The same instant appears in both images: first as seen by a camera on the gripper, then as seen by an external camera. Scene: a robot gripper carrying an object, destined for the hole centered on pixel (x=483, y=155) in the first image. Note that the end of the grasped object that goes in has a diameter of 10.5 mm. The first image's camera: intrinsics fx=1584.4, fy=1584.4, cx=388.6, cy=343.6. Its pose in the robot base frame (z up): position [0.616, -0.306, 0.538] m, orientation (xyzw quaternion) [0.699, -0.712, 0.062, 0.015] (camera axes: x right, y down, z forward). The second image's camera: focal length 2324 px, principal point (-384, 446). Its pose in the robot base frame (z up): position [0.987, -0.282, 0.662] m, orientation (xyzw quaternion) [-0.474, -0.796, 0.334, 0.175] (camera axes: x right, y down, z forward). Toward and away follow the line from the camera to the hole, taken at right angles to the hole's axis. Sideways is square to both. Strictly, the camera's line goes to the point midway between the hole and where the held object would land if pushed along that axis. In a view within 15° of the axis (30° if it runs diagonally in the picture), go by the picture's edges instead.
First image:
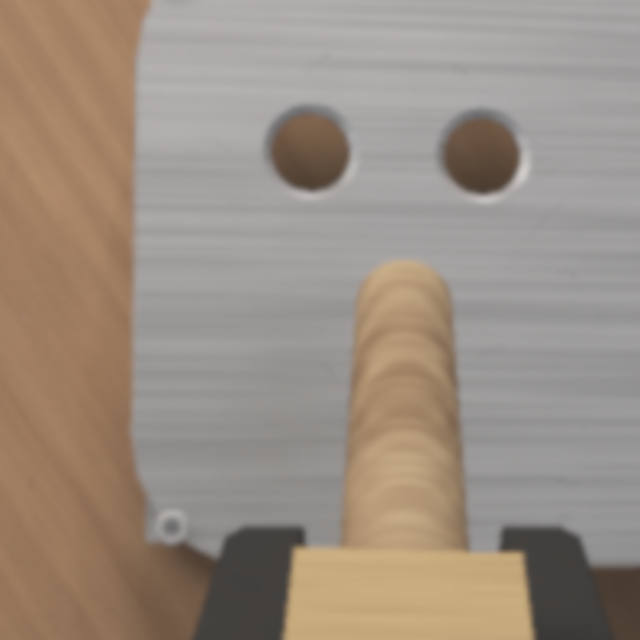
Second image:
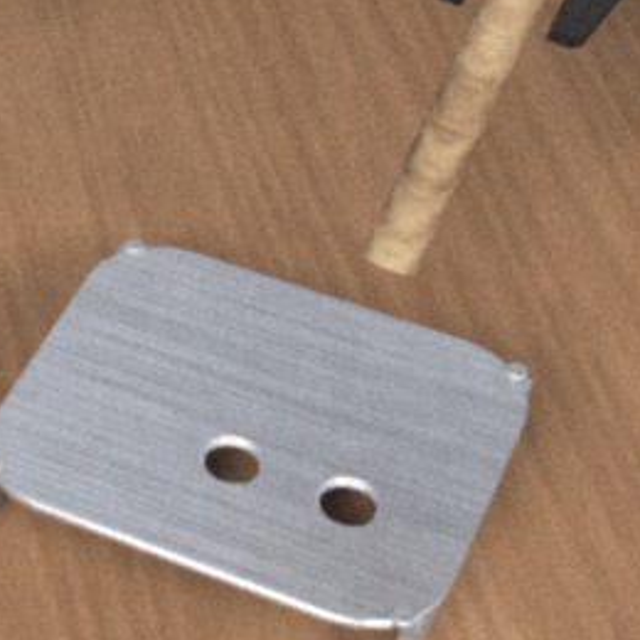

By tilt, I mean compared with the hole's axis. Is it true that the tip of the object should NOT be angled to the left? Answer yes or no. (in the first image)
no
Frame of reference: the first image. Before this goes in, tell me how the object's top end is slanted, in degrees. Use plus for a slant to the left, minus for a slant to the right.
+6°
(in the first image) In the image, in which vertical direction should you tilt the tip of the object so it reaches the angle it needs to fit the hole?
Down
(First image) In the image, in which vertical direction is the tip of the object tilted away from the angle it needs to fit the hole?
Up
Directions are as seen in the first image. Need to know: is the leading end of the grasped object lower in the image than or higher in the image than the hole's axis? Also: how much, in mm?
24.2 mm lower
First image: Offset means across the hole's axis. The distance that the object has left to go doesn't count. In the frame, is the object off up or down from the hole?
down
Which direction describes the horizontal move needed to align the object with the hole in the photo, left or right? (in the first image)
Right
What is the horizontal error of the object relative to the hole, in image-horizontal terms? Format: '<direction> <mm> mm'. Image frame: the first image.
left 15.5 mm
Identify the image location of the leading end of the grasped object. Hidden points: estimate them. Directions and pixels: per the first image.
(404, 304)
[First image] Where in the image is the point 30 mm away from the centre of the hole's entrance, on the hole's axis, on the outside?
(526, 107)
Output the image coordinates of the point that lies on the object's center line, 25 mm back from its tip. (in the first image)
(404, 411)
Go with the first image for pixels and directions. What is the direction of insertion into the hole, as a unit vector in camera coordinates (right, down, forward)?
[-0.11, 0.07, 0.99]
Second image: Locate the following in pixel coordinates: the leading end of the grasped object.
(388, 263)
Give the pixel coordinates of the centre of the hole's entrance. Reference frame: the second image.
(232, 460)
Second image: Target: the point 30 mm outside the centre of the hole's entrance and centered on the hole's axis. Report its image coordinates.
(256, 349)
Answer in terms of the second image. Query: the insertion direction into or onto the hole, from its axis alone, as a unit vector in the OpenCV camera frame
[0.04, 0.70, 0.71]
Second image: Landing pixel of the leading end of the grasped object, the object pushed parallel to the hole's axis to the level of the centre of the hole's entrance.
(349, 410)
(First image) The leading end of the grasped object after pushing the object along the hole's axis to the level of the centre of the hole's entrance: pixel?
(369, 331)
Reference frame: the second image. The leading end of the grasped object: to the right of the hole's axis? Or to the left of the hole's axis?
right
